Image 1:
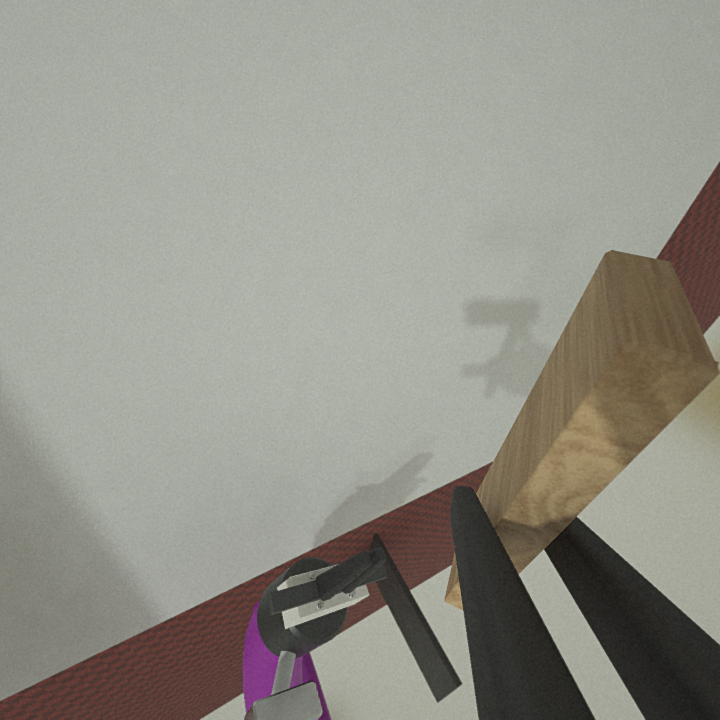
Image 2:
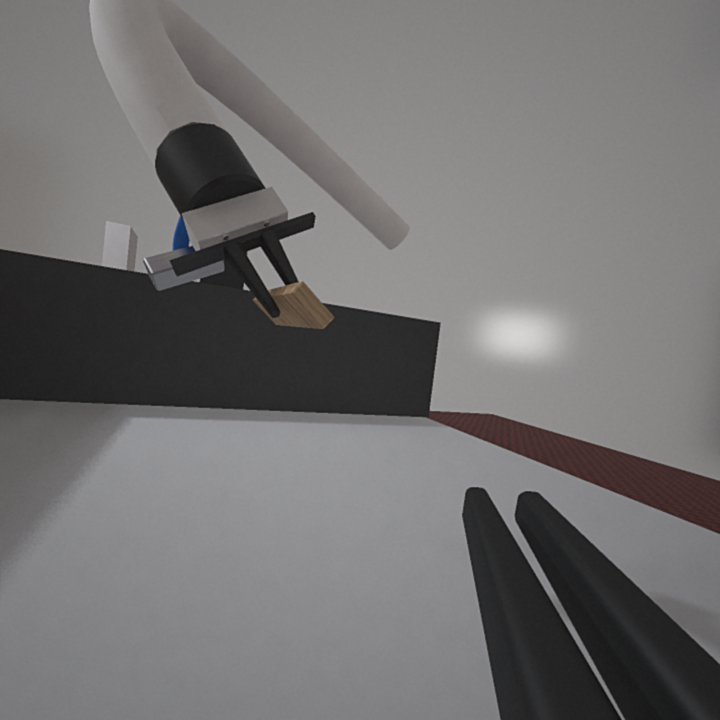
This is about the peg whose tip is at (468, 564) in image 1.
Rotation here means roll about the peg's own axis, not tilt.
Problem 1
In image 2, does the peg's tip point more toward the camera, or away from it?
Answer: toward
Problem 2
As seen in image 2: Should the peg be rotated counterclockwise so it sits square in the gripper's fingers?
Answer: no
